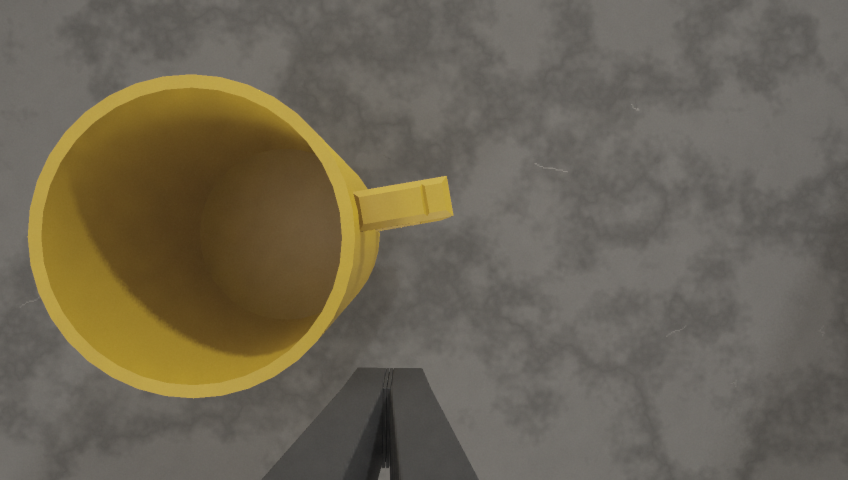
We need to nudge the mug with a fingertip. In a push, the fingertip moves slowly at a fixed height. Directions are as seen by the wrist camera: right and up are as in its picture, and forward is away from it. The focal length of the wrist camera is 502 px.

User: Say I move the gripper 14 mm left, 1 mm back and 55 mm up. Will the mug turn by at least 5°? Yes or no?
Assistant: Yes

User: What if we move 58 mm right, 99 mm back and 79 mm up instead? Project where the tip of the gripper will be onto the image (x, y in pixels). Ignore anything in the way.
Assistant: [785, 40]

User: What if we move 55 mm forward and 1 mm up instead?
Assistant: [398, 360]

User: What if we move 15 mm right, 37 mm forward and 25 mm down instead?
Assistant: [432, 435]

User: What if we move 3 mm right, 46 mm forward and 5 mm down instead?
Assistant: [403, 378]

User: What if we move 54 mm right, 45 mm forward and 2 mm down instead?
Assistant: [527, 372]

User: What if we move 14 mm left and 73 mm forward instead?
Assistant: [370, 352]
